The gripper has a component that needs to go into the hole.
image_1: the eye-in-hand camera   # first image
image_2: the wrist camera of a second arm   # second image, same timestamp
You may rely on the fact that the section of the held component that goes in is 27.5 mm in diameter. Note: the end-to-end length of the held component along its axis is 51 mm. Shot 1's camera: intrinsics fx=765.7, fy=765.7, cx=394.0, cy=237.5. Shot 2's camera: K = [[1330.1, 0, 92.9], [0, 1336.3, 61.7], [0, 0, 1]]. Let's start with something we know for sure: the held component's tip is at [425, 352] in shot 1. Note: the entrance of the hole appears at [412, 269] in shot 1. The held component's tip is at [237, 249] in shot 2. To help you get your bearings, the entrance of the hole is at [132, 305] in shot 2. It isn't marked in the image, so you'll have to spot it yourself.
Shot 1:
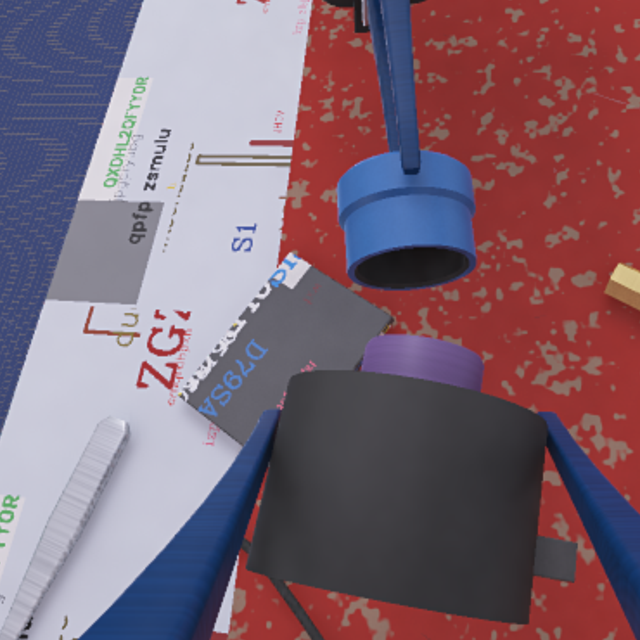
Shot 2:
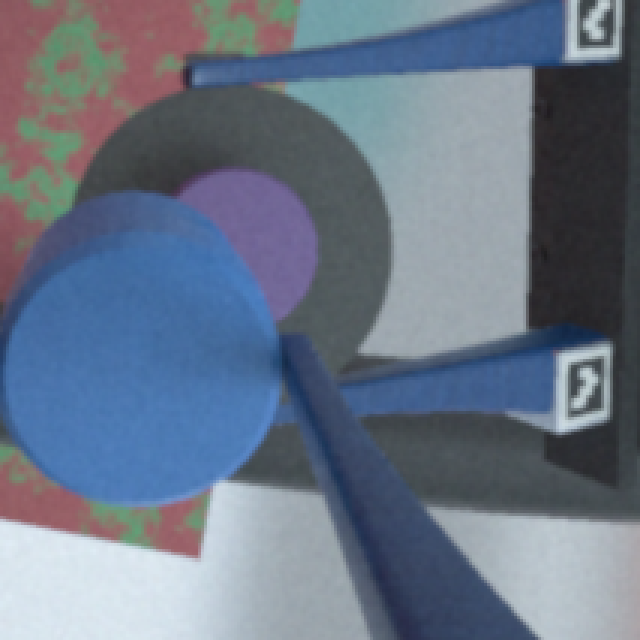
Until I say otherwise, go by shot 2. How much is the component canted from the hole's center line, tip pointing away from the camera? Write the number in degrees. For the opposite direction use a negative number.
-14

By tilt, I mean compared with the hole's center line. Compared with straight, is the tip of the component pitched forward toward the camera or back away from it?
The tip is pitched forward toward the camera.

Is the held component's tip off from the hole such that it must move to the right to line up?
no

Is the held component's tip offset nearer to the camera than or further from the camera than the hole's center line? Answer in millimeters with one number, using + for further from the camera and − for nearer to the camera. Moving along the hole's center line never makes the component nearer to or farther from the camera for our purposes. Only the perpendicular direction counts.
4.0

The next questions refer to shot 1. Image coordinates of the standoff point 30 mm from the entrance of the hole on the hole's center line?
[423, 381]

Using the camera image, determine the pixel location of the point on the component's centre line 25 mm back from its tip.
[407, 463]

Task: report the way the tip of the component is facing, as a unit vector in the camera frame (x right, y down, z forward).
[0.17, -0.91, 0.38]

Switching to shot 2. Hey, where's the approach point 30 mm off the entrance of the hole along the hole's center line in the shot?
[127, 244]

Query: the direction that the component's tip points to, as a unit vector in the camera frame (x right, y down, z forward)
[0.00, -0.09, -1.00]

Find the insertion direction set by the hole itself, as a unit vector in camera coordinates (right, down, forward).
[0.00, 0.17, -0.99]

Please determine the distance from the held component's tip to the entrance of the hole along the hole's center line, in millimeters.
27.2

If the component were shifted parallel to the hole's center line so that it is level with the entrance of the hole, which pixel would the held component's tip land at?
[256, 305]

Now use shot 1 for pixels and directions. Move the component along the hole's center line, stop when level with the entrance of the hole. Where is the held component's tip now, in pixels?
[414, 243]

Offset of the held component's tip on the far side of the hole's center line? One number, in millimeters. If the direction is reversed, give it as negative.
-18.3

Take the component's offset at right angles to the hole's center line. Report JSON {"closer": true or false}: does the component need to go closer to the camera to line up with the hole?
{"closer": false}

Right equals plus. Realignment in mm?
-1.2 mm

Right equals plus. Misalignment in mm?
1.2 mm
